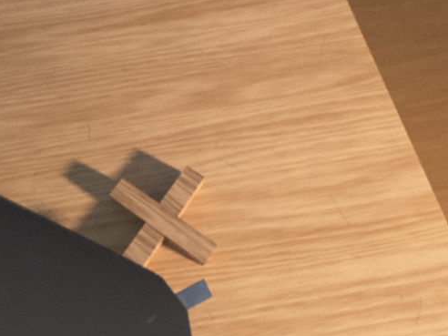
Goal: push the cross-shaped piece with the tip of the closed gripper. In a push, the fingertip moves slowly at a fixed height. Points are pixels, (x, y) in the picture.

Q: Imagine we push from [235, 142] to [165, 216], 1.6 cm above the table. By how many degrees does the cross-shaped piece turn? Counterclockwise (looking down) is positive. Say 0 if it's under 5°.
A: 0
